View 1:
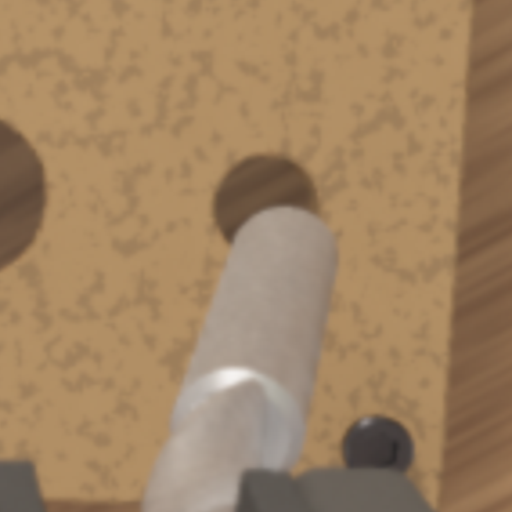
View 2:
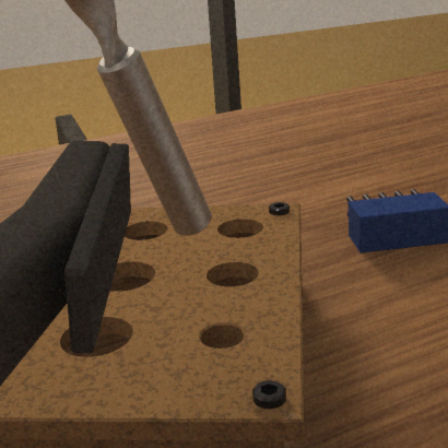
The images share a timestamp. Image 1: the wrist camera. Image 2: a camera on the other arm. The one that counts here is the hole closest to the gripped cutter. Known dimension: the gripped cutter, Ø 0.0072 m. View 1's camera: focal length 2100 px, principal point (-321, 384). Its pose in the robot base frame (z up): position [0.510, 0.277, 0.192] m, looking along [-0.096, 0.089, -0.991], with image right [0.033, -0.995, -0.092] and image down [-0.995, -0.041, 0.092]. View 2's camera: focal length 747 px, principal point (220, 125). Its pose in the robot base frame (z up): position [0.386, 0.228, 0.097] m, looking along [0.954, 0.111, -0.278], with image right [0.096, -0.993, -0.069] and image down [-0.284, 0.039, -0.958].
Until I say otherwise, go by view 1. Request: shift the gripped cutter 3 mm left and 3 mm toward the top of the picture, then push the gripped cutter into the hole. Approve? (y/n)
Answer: No. That move goes the wrong way. Tilt the gripped cutter's rear end 14 deg right and 15 deg toward the top of the picture, pivoting on its leading end. Shift the gripped cutter 3 mm right and 3 mm toward the top of the picture. Then guide it straight in.
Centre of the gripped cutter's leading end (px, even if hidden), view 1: (285, 254)
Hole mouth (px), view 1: (267, 207)
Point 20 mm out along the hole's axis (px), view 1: (320, 210)
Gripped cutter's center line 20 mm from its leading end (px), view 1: (259, 349)
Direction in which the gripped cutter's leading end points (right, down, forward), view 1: [0.33, -0.34, 0.88]
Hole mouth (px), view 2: (222, 334)
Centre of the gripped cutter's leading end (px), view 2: (194, 224)
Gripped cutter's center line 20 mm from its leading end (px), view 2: (152, 133)
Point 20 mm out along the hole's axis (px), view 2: (214, 238)
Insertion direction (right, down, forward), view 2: [0.07, 0.96, 0.28]
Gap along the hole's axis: 24 mm
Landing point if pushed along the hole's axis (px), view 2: (204, 344)
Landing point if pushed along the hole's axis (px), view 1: (227, 245)
